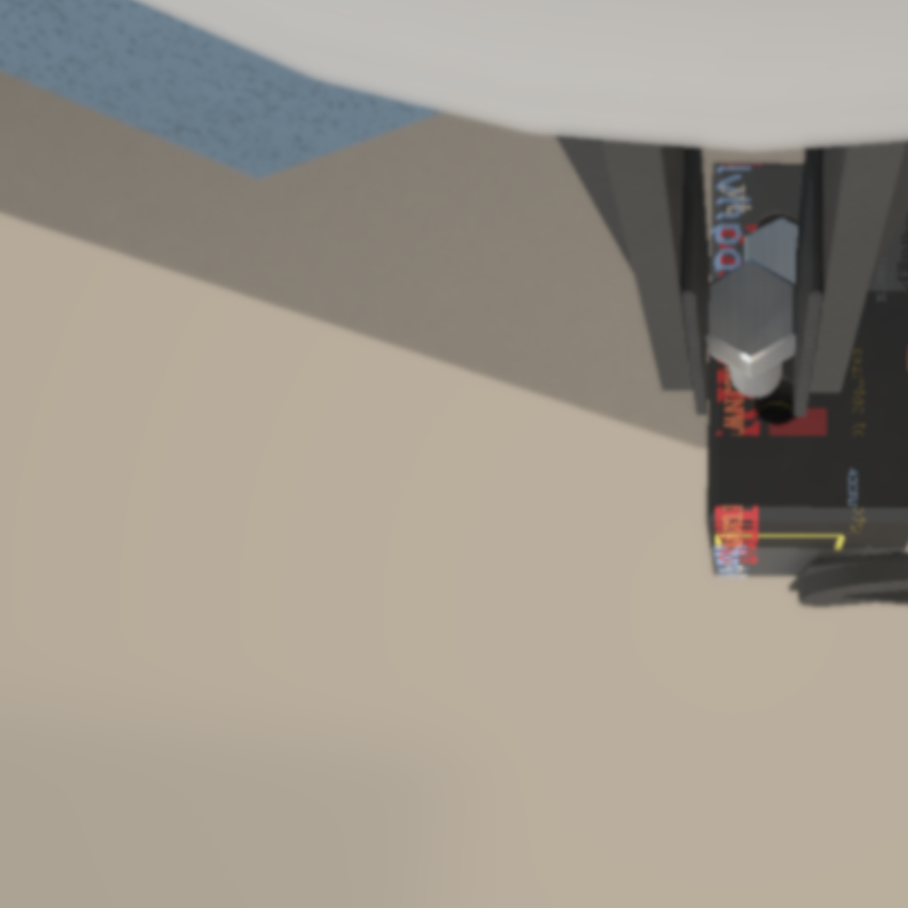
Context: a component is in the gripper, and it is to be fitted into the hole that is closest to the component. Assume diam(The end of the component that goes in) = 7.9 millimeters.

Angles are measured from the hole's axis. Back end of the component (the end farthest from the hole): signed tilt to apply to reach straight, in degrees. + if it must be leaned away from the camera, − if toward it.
11°

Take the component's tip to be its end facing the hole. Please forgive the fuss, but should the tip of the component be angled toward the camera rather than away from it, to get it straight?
Yes

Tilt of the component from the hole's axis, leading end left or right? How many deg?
Right, 1 deg

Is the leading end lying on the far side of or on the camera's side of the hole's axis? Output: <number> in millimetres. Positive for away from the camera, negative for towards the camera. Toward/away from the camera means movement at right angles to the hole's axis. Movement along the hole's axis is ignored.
1.1
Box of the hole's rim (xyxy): [752, 377, 801, 424]

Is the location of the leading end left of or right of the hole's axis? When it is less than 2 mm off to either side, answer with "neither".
Left

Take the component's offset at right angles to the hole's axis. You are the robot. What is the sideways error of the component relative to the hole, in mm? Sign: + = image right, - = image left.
-3.7 mm
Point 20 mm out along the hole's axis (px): (781, 350)
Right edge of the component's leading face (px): (780, 372)
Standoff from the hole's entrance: 9.2 mm
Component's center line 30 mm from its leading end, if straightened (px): (757, 279)
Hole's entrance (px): (777, 400)
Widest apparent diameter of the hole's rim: 49 px
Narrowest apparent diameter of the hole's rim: 46 px
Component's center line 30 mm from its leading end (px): (751, 324)
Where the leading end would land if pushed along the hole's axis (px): (755, 393)
